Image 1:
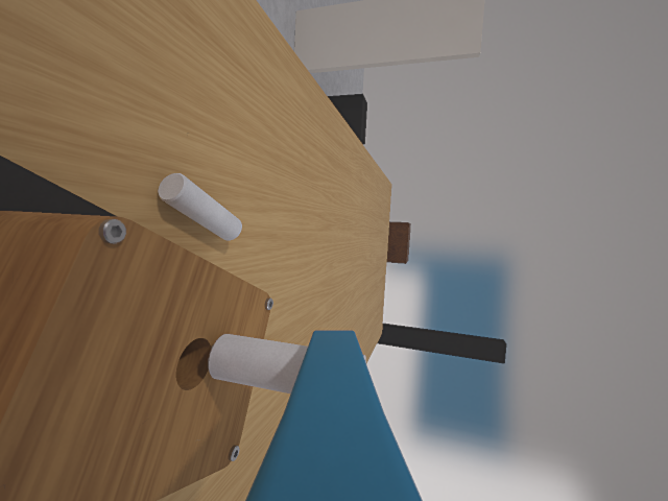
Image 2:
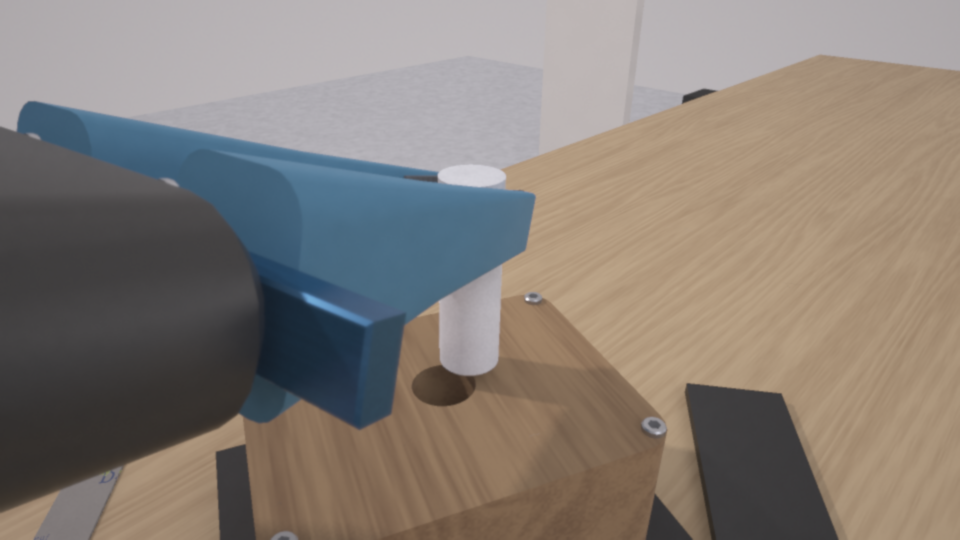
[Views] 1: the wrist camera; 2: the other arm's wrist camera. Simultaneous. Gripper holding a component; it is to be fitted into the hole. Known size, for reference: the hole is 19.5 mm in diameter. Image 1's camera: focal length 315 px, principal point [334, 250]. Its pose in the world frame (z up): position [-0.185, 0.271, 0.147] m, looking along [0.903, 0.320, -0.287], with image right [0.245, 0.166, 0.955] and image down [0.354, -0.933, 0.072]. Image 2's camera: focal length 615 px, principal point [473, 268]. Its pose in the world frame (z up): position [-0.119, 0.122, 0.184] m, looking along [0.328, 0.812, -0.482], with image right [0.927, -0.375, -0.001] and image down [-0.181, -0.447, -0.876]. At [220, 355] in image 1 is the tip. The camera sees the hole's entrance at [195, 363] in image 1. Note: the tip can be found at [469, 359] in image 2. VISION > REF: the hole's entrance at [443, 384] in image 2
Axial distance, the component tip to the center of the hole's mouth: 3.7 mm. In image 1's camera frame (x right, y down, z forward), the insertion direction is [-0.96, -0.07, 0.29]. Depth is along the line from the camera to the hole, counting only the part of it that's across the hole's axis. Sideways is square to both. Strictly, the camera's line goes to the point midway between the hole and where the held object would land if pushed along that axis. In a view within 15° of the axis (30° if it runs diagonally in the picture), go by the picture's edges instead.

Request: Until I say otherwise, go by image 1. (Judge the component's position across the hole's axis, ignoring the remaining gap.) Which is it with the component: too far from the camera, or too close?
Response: Too far from the camera, 9.5 mm.
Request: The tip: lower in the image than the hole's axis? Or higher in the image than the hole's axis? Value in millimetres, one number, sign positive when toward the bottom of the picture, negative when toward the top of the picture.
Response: -4.7
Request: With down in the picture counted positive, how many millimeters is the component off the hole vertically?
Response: -4.7 mm
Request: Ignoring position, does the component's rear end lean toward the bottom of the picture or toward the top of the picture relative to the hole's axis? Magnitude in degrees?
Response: 1° up
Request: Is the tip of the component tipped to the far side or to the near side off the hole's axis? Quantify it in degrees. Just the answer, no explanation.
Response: 1° to the near side
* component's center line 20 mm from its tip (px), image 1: [263, 363]
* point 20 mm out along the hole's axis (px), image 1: [239, 372]
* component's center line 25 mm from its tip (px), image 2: [470, 289]
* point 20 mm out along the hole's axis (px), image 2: [442, 330]
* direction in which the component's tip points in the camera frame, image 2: [-0.02, 0.89, 0.46]
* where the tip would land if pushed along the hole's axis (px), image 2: [469, 369]
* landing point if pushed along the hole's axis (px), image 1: [213, 354]
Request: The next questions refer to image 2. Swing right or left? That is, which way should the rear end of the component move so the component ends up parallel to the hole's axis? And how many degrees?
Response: 1° left
